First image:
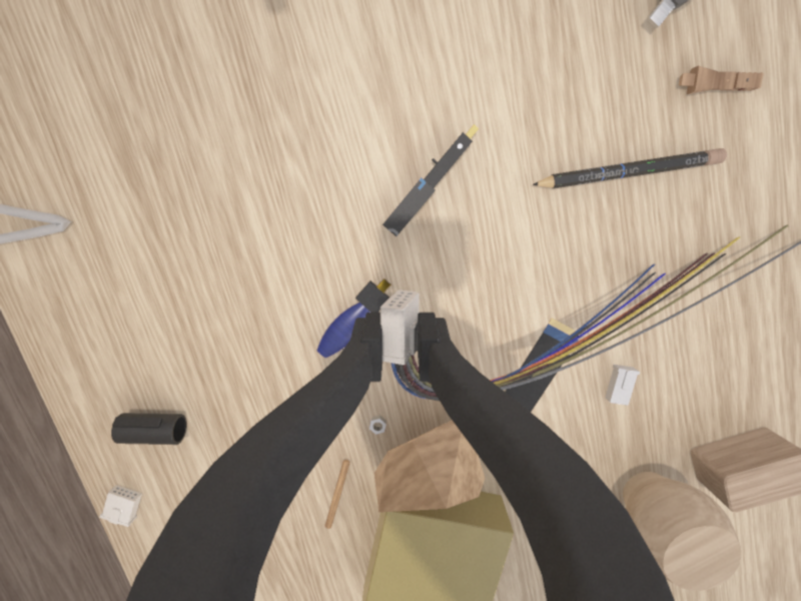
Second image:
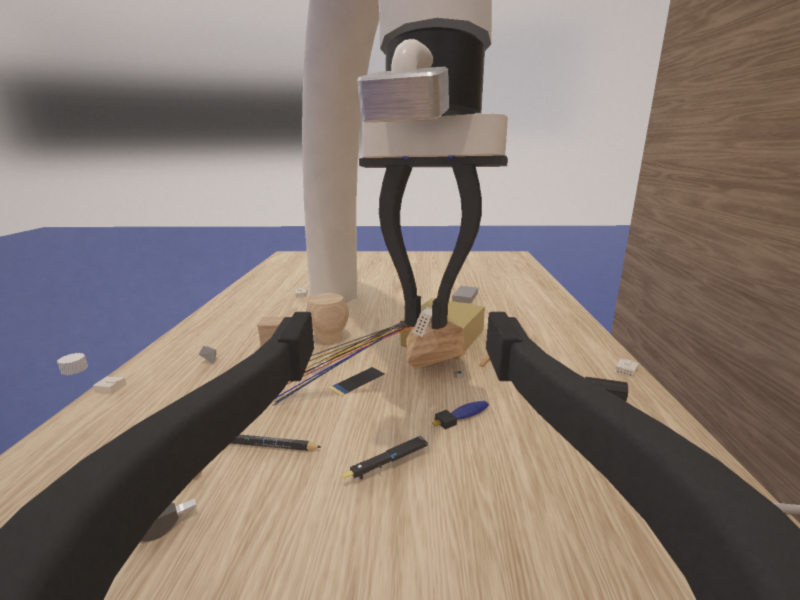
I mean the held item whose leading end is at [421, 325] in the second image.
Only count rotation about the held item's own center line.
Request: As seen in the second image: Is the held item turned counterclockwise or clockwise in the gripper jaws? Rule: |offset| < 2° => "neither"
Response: clockwise
